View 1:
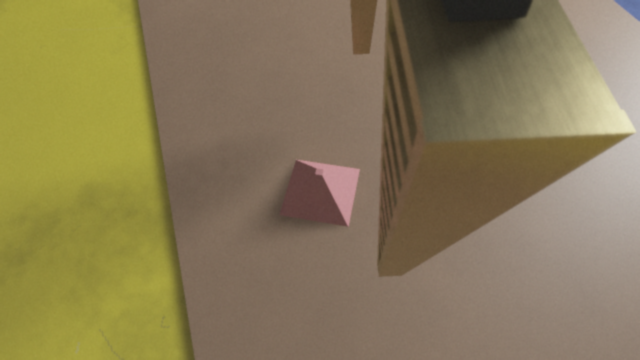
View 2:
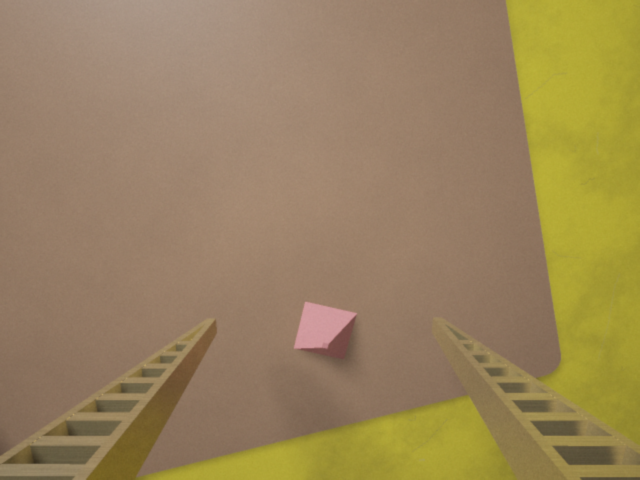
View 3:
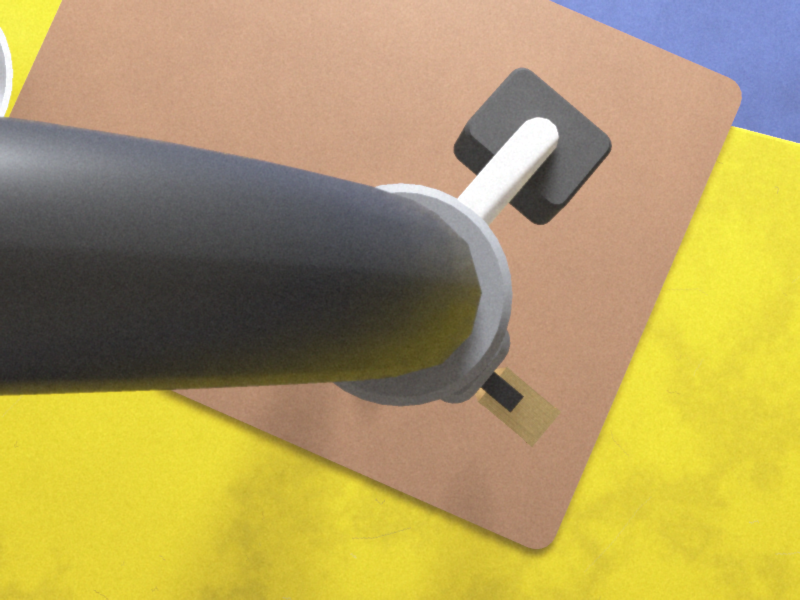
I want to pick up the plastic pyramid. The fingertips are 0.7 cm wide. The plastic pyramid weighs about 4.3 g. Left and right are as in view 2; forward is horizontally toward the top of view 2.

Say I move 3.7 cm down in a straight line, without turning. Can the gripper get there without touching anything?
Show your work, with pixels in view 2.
Path of the gripper's tip: [324, 325] to [323, 293]
Height above the table: 3.2 cm to -0.5 cm
After 3.3 cm, a finger hits the table at [412, 302].
Answer: No.
